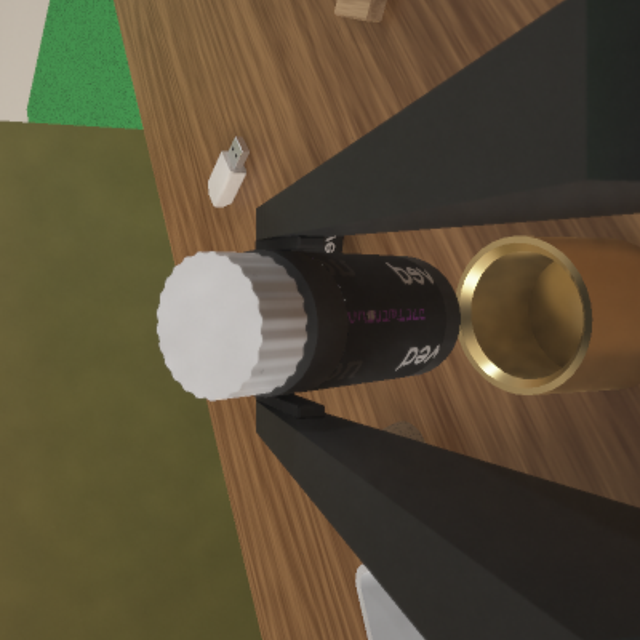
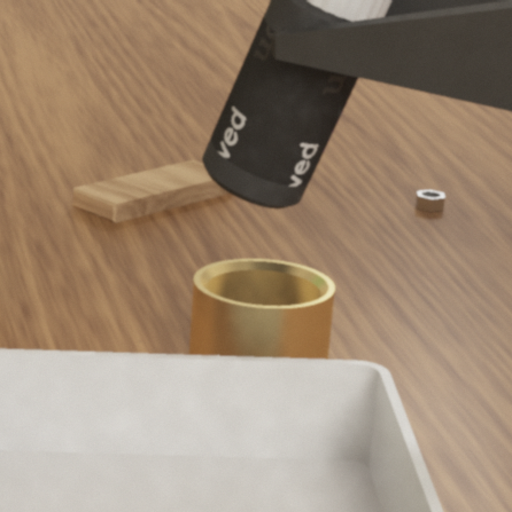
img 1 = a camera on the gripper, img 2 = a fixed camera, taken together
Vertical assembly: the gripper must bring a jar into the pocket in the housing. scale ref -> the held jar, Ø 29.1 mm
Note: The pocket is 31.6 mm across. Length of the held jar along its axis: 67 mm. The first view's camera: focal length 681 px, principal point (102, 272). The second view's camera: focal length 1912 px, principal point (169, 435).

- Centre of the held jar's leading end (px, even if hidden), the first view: (404, 315)
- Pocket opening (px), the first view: (515, 315)
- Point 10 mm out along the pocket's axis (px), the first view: (483, 315)
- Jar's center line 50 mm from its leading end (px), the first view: (267, 322)
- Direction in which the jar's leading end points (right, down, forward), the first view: [0.81, 0.01, 0.59]
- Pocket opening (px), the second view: (264, 282)
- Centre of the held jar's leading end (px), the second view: (249, 184)
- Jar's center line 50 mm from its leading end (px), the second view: (324, 17)
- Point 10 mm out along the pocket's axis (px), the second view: (266, 248)
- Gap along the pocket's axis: 27.3 mm
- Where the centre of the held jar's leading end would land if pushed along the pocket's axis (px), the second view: (241, 279)
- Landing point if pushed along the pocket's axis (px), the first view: (493, 313)
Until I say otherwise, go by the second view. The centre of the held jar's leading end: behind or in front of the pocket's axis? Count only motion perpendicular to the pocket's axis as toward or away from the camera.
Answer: Behind
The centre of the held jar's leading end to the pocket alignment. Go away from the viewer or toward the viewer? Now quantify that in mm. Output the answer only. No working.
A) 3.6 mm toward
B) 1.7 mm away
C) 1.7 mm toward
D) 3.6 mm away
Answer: C
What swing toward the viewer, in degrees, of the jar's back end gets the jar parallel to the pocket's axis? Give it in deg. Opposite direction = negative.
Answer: -5
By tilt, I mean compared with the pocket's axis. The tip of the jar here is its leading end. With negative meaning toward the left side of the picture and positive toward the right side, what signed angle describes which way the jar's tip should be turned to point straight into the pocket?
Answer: +19°
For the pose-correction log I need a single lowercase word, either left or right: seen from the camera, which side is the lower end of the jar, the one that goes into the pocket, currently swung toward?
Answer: left
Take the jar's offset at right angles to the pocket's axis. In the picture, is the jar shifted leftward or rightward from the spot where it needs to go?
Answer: It's shifted leftward.
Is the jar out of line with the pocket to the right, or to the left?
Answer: left
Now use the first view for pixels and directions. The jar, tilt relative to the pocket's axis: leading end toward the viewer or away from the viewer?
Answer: Away
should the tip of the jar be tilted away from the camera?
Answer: no
